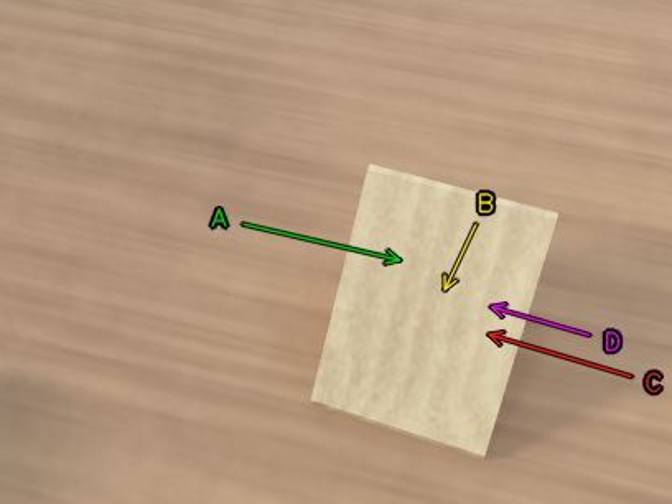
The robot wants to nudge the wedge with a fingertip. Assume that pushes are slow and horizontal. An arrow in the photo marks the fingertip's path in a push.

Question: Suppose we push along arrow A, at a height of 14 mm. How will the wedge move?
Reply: It slides, and turns clockwise by about 20° (seen from above).
